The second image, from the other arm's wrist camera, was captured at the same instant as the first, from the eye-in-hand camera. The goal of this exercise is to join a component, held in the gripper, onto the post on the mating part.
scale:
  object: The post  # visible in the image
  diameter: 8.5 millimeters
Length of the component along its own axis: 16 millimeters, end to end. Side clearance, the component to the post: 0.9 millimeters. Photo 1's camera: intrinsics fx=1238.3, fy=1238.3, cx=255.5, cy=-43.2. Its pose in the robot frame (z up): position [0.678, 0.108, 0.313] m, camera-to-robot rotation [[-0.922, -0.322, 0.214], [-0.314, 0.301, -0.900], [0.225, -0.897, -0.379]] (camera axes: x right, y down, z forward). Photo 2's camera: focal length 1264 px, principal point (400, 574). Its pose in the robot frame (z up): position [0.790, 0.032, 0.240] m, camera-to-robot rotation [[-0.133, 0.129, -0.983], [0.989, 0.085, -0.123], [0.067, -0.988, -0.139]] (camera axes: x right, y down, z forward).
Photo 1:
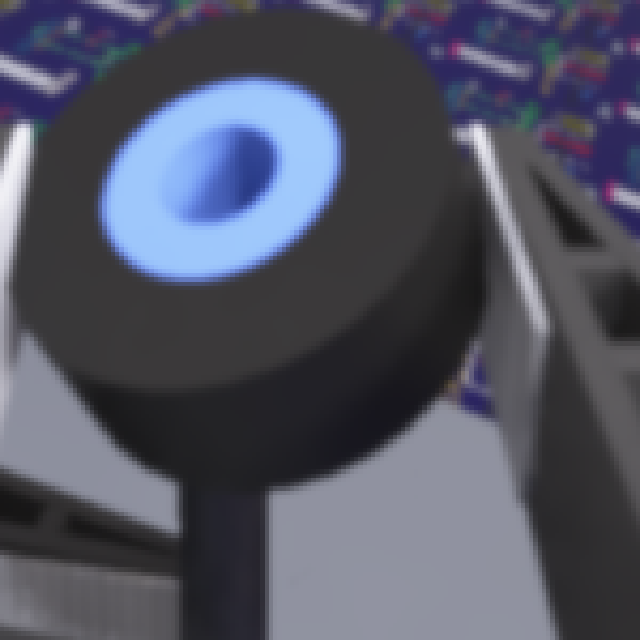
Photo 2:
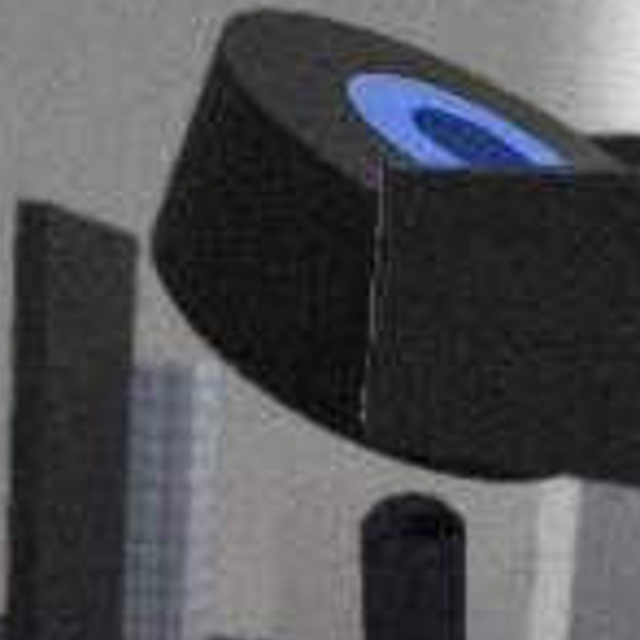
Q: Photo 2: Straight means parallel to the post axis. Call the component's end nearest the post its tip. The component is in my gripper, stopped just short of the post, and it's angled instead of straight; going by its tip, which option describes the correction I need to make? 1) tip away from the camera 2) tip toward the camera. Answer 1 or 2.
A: 2
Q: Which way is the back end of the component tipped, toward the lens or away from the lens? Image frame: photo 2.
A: Toward the lens
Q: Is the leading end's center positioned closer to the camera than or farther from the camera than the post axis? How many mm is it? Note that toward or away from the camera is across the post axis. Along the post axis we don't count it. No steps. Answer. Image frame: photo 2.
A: Farther, 4.7 mm
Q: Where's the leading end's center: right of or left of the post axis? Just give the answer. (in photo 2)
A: Left
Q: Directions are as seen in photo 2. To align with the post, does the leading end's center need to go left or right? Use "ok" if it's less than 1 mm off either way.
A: Right
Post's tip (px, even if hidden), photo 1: (223, 417)
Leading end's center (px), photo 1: (277, 287)
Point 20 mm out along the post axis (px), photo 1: (222, 218)
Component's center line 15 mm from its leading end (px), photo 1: (223, 181)
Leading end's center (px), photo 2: (384, 331)
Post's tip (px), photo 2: (411, 502)
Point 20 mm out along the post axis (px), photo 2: (406, 243)
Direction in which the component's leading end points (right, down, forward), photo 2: [-0.41, 0.73, 0.55]
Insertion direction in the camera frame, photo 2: [0.02, 0.93, 0.37]
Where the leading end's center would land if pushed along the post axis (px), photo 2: (388, 485)
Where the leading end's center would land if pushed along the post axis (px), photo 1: (276, 410)
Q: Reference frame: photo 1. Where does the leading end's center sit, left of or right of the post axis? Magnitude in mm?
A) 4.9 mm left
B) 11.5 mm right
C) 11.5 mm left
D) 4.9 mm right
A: D
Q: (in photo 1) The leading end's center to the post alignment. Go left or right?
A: Left
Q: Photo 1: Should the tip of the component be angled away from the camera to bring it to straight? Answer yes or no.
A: no
